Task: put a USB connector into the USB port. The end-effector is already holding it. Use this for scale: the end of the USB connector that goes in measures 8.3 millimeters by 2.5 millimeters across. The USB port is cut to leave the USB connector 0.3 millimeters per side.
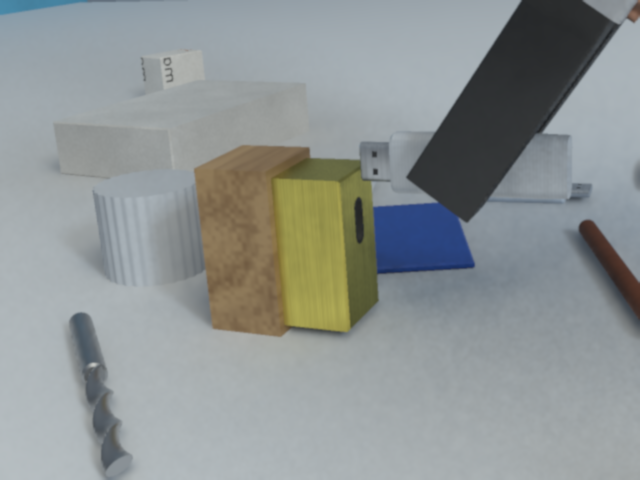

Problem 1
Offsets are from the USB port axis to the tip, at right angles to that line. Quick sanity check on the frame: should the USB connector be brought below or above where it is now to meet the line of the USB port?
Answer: Below
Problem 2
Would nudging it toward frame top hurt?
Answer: Yes
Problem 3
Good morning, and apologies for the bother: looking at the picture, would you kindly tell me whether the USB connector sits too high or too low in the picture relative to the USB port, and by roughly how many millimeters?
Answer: Too high, by 12 mm
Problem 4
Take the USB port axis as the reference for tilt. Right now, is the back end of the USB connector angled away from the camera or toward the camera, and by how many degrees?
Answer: Away from the camera, 2 degrees
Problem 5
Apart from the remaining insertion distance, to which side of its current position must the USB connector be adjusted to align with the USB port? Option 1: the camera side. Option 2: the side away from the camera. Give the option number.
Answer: 2
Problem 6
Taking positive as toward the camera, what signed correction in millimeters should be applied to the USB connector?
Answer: -4 mm
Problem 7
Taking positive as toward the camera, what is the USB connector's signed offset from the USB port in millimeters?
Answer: +4 mm
